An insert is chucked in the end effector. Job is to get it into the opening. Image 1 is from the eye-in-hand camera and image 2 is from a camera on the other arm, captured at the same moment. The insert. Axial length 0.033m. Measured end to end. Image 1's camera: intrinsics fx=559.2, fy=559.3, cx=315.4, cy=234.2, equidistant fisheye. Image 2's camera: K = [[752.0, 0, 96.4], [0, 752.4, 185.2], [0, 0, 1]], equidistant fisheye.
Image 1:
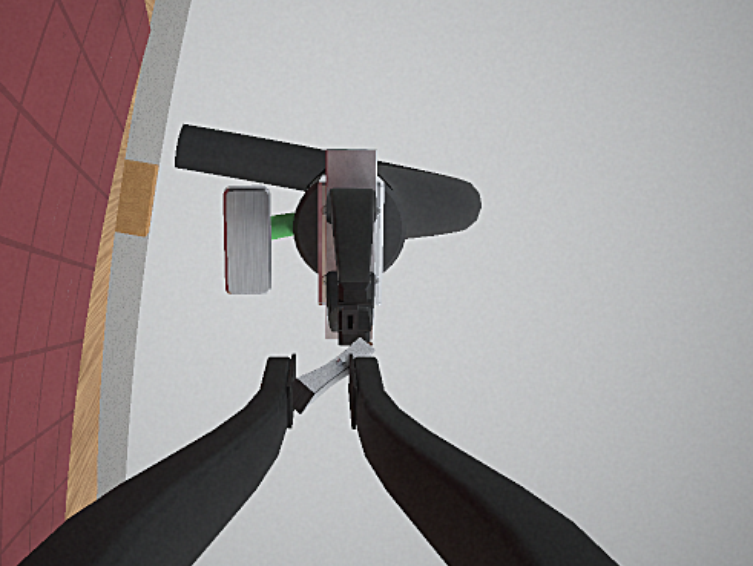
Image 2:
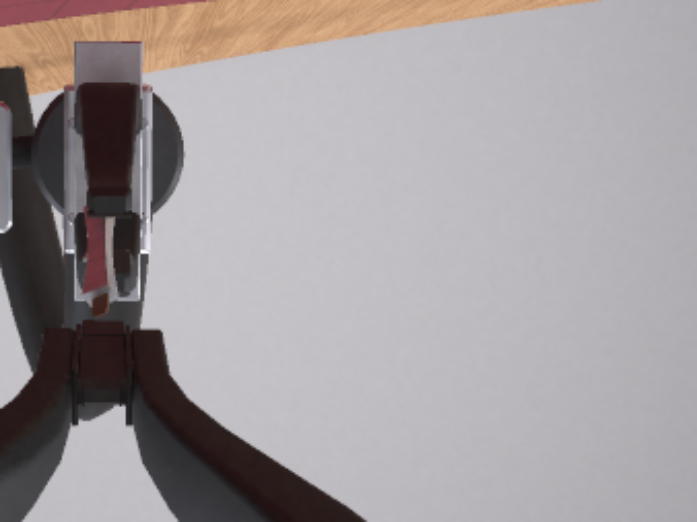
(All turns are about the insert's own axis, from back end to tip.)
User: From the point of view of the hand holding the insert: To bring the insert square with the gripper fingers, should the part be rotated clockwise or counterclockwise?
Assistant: counterclockwise
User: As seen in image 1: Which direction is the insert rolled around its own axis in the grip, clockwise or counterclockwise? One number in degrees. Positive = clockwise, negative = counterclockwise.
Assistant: 31
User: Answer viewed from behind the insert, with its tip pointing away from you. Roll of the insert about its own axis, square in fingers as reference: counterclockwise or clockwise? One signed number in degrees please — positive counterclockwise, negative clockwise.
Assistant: -31
